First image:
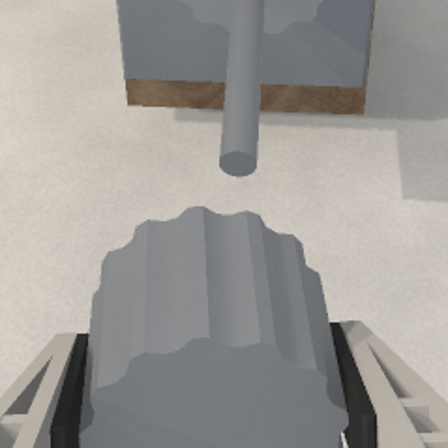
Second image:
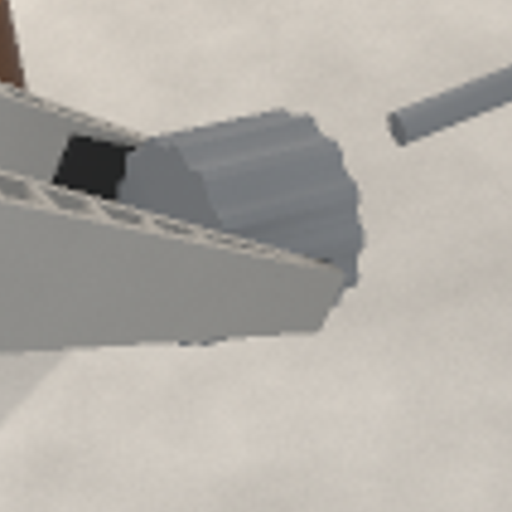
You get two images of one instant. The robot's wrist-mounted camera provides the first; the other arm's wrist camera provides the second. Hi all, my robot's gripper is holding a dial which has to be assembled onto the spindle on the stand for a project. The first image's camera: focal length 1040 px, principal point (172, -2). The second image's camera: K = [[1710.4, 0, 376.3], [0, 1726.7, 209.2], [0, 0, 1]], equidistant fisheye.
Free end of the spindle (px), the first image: (238, 164)
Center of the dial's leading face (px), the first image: (207, 300)
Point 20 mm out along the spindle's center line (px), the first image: (229, 283)
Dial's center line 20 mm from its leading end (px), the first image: (213, 415)
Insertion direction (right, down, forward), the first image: [0.10, -0.63, 0.77]
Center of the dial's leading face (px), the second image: (302, 209)
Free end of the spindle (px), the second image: (396, 129)
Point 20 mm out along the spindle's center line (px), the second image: (280, 176)
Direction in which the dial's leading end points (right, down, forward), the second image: [0.78, -0.21, 0.59]
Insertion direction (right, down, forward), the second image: [0.86, -0.36, 0.37]
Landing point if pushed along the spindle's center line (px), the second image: (389, 173)
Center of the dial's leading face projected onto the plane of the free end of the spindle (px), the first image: (215, 210)

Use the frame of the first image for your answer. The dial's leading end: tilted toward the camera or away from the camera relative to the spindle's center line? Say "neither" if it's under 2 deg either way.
Away

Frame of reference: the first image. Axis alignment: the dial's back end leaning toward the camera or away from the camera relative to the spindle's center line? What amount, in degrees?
Toward, 14 deg

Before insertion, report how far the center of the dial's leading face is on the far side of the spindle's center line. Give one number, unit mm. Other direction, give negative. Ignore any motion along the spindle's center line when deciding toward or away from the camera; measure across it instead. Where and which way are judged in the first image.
11

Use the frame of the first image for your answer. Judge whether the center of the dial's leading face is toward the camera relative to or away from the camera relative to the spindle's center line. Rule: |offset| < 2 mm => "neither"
Away

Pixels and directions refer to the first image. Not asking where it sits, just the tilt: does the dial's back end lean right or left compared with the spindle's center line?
Right

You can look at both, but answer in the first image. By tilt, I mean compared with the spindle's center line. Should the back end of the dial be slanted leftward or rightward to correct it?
It should be slanted leftward.

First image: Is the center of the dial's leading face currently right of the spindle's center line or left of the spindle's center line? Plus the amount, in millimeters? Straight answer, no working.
Left, 3 mm

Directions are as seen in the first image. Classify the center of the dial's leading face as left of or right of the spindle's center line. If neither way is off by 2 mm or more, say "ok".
Left

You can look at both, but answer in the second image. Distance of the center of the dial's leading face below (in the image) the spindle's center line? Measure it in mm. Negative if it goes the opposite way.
6

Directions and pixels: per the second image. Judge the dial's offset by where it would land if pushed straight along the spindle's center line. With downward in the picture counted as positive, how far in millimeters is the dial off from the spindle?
+6 mm
